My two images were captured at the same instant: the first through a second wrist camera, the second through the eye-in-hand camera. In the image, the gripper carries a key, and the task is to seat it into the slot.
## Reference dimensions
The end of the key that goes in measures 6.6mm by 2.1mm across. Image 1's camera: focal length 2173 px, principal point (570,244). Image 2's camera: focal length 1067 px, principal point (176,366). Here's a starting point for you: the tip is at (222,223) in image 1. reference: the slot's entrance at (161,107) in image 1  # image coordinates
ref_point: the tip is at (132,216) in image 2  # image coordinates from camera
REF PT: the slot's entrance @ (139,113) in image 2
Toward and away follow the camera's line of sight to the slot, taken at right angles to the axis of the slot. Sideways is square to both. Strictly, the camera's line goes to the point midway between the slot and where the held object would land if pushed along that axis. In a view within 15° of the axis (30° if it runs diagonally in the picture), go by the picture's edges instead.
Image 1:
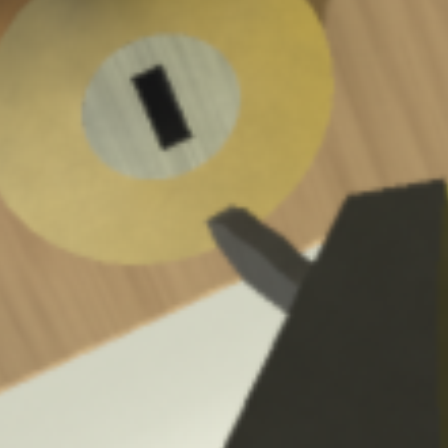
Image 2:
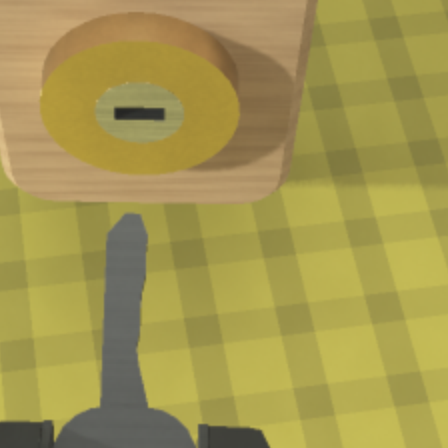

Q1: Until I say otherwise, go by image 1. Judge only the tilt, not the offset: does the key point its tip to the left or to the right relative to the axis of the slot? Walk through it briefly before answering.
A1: Tip at (222,223)
10 mm back along its center line: (294,277)
If it were straight, that would be at (263,293)
The difference has a component of 34.3 px to the right
At about 14.72 px/mm, that's 34.3 / 14.72 = 2.3 mm
Its rear end leans asin(2.3 / 10) = 13° that way, so its tip points to the left
Answer: left
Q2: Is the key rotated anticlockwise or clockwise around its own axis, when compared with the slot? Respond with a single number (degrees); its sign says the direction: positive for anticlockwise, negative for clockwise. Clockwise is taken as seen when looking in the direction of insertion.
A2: -1
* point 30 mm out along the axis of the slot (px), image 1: (278,299)
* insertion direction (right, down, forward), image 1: [-0.41, -0.48, 0.77]
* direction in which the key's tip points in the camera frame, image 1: [-0.61, -0.37, 0.70]
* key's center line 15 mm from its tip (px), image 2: (129,324)
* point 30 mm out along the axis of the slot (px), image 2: (132,295)
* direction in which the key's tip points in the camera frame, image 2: [0.02, -0.97, 0.24]
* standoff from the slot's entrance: 18.1 mm
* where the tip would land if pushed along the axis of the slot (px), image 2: (137,110)
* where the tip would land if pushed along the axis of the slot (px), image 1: (156,114)
